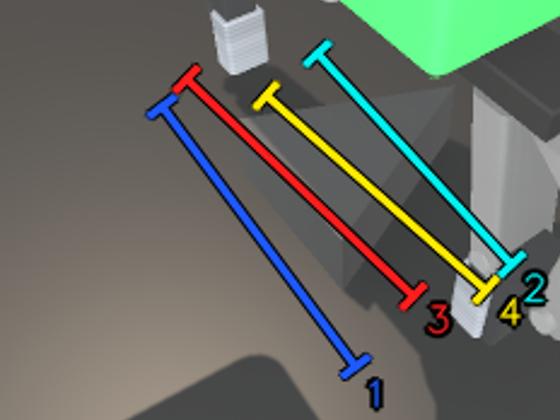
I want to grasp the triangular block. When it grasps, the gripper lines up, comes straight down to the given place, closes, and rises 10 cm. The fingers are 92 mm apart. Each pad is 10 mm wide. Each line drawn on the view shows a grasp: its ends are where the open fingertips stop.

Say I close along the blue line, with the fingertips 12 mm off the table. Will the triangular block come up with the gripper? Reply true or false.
false
